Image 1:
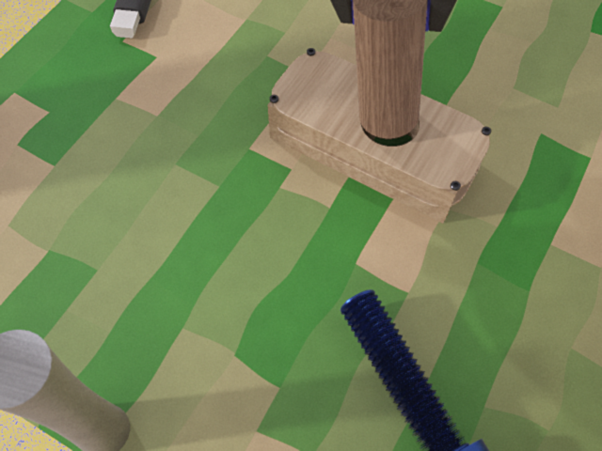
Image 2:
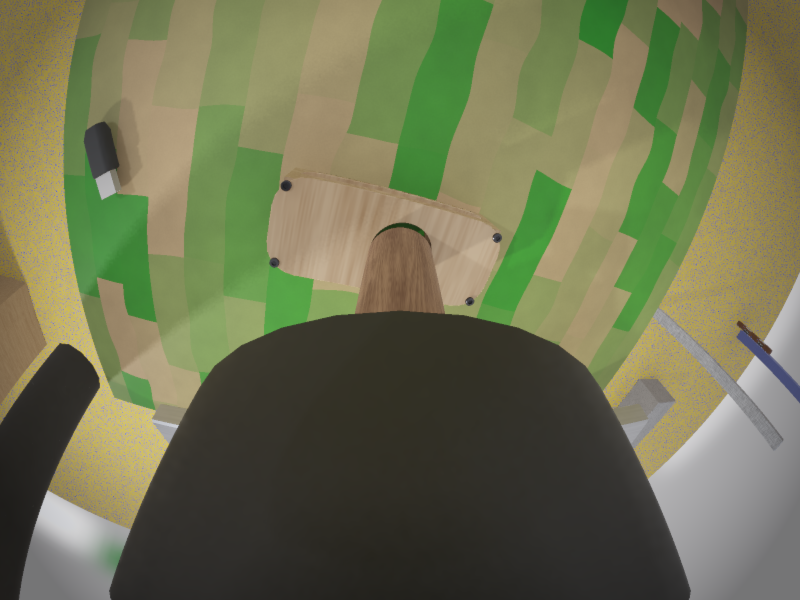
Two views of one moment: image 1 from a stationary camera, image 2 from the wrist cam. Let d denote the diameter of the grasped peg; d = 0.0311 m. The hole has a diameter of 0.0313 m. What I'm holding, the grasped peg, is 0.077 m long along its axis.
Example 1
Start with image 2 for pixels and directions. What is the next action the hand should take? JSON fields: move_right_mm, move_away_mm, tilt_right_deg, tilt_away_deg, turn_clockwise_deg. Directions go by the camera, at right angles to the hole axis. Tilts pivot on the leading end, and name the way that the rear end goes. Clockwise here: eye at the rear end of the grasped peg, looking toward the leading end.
{"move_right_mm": 1.3, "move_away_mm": 0.2, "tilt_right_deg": 7, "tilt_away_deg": 2, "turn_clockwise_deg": 0}
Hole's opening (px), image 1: (390, 122)
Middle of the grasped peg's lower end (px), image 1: (389, 114)
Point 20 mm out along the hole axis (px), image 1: (395, 97)
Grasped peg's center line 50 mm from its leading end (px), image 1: (389, 42)
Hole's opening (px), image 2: (401, 252)
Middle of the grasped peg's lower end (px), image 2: (399, 258)
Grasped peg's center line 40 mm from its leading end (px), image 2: (399, 302)
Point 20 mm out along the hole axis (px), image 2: (406, 270)
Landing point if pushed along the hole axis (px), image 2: (398, 253)
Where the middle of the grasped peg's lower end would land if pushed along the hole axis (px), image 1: (387, 122)
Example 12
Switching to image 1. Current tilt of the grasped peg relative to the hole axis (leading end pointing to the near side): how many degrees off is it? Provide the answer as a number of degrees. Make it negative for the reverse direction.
0
